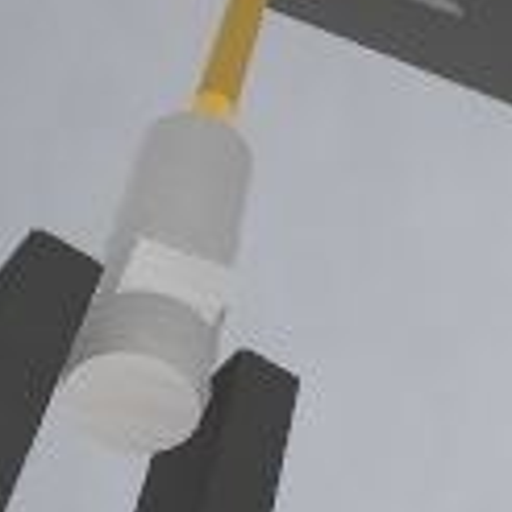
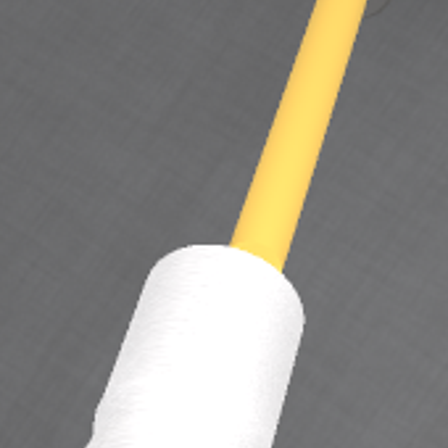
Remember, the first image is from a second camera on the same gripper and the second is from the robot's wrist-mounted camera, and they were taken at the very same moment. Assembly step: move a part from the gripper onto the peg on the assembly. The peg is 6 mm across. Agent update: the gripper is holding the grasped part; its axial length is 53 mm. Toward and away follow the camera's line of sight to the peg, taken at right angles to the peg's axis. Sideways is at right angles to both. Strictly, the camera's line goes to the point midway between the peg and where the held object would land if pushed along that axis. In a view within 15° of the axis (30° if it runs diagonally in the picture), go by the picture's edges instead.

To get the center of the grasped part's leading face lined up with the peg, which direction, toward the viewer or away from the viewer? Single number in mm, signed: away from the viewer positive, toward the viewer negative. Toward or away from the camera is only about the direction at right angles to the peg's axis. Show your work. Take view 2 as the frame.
View 2: leading end at x=225, y=306, peg at x=253, y=265
View 1: leading end at x=195, y=159, peg at x=213, y=110
Let g be the gap along the axis, d the offset away from view 2's camera, and s the offset to the right in view 2
s ≈ -1.3 mm
In view 2 it looks 4.9 mm out along the axis: 0.6 g + 0.8 d = 4.9
In view 1 it looks 7.5 mm out along the axis: 0.55 g - 0.61 d - 0.57 s = 7.5
Solving: g = 10.4 mm, d = -1.7 mm
Answer: +1.7
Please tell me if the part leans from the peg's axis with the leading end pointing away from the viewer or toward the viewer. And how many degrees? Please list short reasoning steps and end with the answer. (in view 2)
If it were straight, the part would be seen about 38° from end-on
It's seen about 42° from end-on
Its rear end leans 42 - 38 = 4° away from the viewer, so its leading end points toward the viewer
Answer: toward, 4°
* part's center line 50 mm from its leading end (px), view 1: x=136, y=387
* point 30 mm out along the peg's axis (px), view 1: x=174, y=229
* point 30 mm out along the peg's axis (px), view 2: x=193, y=445
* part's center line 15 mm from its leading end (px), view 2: x=193, y=405
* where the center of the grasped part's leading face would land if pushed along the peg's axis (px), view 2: x=245, y=248
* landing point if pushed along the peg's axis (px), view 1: x=208, y=121
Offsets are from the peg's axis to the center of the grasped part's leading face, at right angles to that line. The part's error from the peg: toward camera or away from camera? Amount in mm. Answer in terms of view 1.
Away from camera, 2.1 mm.
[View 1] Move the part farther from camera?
No
